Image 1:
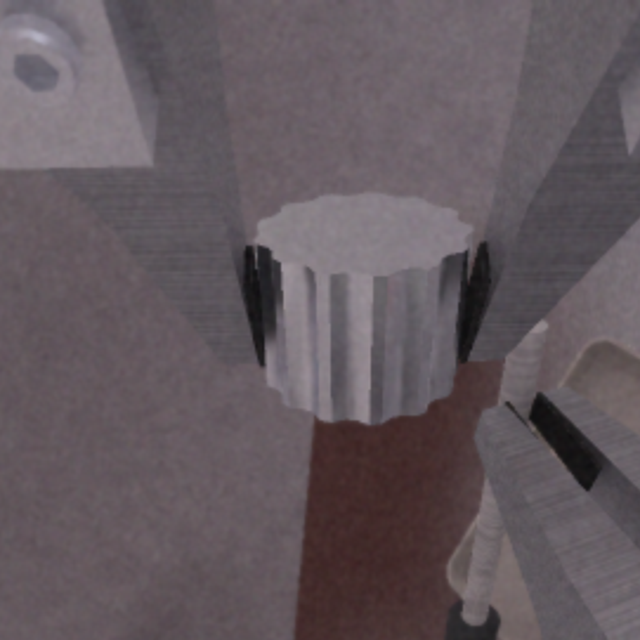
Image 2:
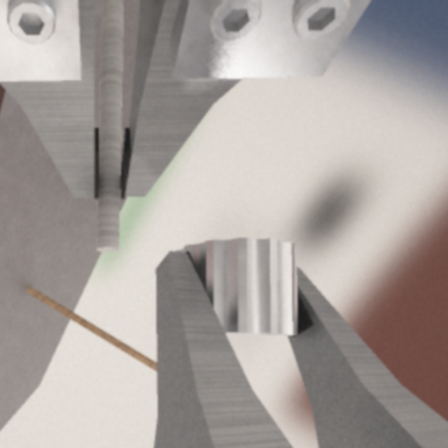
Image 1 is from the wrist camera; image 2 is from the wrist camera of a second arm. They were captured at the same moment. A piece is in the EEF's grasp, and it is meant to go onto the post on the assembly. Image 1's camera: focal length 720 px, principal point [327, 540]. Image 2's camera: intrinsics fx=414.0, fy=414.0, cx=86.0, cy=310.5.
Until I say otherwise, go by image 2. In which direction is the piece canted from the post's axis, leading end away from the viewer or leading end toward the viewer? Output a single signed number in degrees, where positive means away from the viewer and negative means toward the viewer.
0
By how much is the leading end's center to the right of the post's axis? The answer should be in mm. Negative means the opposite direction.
29.5
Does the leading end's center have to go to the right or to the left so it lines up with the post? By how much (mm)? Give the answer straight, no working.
Left, 29.5 mm
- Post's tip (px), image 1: [529, 324]
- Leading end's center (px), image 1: [360, 370]
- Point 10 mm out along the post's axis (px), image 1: [542, 260]
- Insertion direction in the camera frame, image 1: [0.02, 0.72, 0.69]
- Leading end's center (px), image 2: [232, 251]
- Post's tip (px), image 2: [107, 249]
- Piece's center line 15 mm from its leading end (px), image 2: [232, 314]
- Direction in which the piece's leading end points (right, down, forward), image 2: [0.02, -1.00, 0.07]
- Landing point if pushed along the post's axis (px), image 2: [232, 250]
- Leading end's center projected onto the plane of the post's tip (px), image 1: [360, 371]
